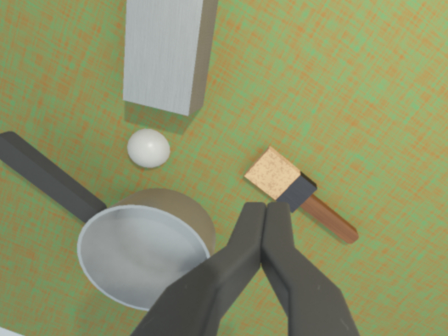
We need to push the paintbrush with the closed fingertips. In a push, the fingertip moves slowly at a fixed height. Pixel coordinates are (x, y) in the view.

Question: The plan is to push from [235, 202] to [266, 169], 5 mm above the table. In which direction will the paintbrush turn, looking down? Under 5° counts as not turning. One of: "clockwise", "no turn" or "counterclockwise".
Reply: clockwise
